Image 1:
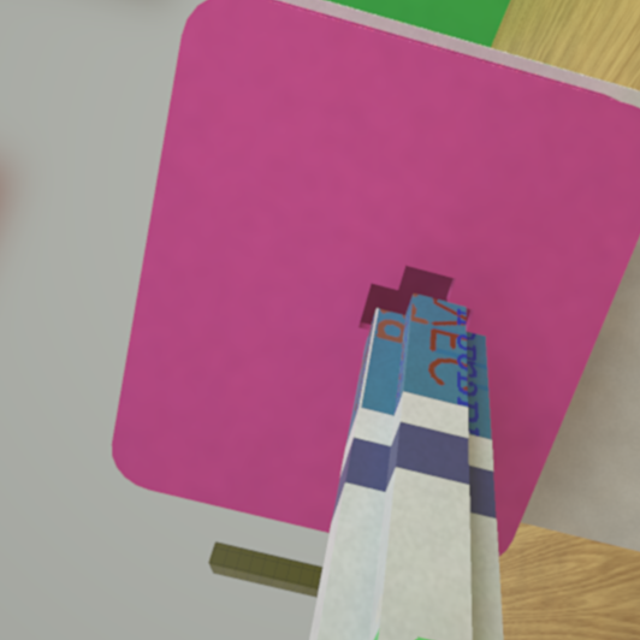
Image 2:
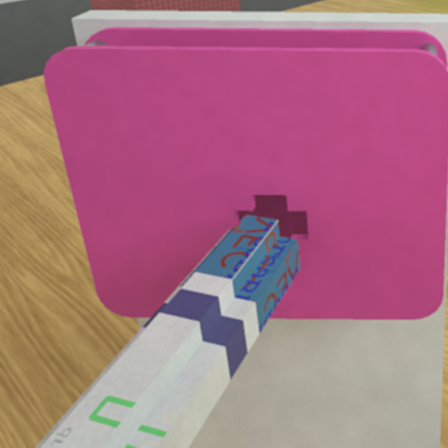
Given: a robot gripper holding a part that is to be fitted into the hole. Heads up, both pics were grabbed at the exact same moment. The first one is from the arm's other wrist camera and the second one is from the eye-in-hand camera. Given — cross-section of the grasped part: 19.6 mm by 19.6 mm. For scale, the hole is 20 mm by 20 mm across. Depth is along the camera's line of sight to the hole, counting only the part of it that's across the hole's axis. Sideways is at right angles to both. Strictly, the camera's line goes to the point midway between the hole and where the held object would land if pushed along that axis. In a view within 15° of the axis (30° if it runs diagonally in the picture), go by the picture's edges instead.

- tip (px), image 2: [265, 248]
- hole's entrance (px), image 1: [415, 318]
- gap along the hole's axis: 7 mm

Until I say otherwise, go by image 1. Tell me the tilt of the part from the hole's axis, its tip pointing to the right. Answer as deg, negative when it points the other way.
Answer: +4

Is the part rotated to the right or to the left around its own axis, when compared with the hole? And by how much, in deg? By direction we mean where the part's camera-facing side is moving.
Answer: 1° left
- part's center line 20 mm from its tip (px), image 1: [417, 437]
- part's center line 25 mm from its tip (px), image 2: [208, 323]
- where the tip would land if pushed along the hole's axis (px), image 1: [423, 320]
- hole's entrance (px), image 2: [271, 225]

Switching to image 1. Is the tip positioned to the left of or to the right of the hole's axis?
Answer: right

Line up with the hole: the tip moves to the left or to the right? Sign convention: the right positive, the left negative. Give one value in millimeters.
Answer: -1
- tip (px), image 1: [424, 341]

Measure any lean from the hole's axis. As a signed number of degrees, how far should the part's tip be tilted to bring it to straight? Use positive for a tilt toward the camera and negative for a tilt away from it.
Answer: -13°

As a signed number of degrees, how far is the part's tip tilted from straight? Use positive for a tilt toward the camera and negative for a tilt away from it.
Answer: +13°

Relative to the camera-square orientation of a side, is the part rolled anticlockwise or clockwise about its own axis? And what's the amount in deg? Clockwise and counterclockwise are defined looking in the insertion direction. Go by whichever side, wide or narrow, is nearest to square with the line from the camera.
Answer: 12° clockwise
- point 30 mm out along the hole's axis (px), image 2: [236, 313]
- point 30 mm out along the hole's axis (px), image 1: [417, 423]
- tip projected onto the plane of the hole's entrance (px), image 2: [272, 229]
